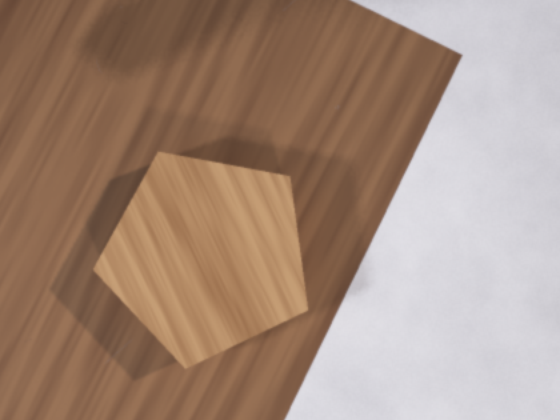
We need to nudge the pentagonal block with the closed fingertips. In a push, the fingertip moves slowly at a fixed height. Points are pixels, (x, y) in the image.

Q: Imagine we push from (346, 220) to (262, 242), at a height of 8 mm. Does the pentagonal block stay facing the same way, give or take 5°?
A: Yes.

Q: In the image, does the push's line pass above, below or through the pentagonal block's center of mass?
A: Through it

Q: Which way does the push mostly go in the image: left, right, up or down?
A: left
